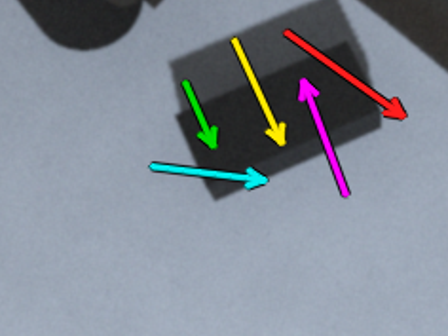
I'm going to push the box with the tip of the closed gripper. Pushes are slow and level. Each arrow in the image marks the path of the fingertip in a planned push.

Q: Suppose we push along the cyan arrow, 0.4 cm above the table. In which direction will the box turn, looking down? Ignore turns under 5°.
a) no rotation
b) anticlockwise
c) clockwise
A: b

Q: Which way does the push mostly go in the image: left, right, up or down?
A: right

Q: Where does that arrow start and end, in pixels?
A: From (152, 166) to (263, 180)
